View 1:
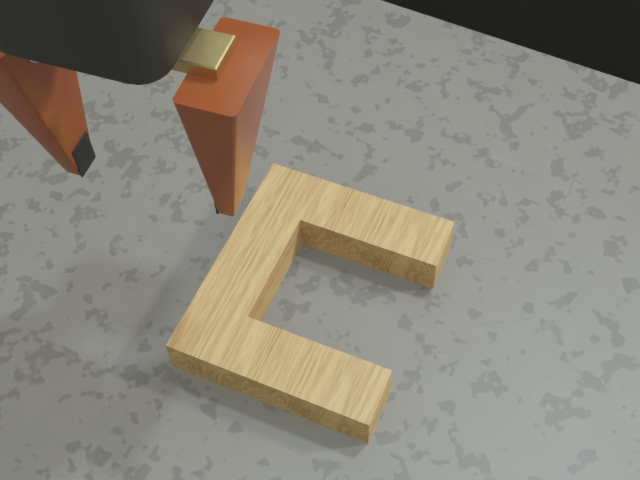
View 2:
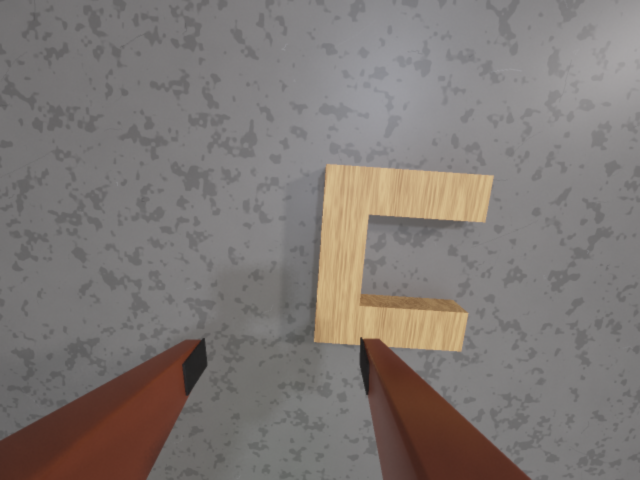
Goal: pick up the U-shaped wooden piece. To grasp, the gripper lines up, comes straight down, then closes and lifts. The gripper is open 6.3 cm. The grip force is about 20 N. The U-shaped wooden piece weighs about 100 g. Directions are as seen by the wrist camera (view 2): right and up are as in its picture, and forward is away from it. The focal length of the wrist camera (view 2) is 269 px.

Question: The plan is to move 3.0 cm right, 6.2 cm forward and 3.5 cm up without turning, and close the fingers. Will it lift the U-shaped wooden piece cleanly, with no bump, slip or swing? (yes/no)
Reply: no
